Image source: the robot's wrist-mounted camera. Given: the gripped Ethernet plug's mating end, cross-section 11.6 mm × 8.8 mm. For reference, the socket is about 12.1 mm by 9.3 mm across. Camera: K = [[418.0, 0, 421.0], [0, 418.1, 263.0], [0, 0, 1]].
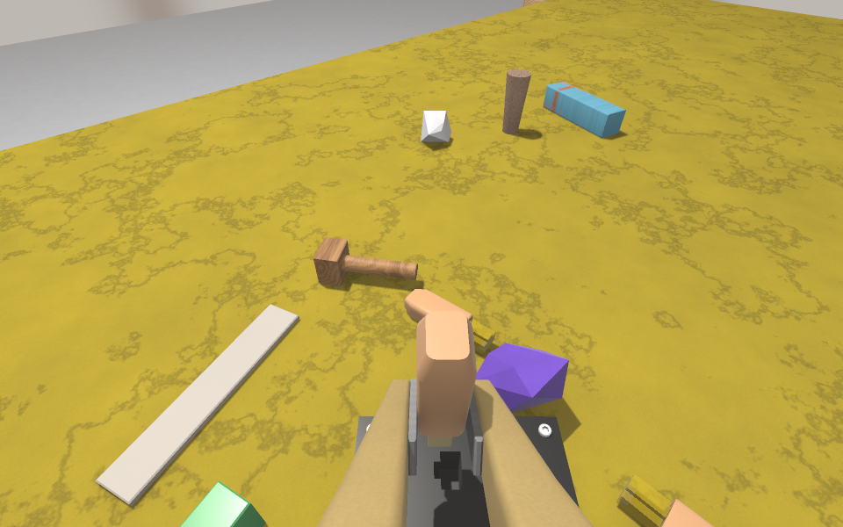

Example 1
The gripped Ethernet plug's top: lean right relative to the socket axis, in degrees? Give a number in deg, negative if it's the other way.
1
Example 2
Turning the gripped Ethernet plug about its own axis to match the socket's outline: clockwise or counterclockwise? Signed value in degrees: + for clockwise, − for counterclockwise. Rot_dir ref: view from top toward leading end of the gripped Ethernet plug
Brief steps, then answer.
Across its leading end, its midline runs from [423, 426] to [453, 426]
Matched to the socket, that would run from [423, 426] to [453, 426]
So it's rolled about 0°
Answer: 0
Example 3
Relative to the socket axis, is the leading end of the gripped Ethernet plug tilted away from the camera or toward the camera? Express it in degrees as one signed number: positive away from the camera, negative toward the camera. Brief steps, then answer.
If it were straight, the gripped Ethernet plug would be seen about 26° from end-on
It's seen about 19° from end-on
Its top leans 26 - 19 = 7° toward the camera, so its leading end points away from the camera
Answer: 7
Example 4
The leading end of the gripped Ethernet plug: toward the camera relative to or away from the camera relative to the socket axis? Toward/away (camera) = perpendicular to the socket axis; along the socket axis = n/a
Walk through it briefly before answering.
Leading end at [438, 426], socket at [451, 469]
Gap along the axis ≈ 25.8 mm
Pushed straight in, it lands at [436, 462]
Its miss has a component of 4.9 px away from the camera
Scale that way ≈ 3.08 px/mm
Offset = 4.9 / 3.08 = 1.6 mm
Answer: away
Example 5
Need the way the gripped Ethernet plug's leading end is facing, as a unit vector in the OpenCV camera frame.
[0.00, 0.65, 0.76]
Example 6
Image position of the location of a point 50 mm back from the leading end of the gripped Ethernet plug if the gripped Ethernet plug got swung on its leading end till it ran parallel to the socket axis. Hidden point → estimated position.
[446, 315]
